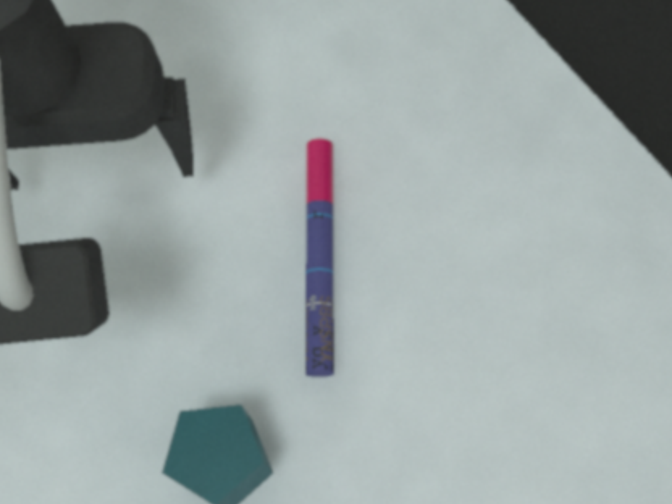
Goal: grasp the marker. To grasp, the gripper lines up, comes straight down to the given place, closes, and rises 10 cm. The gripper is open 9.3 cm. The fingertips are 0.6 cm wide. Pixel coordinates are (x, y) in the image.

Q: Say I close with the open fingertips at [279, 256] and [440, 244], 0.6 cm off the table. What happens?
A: It's held firmly, and lifts cleanly.
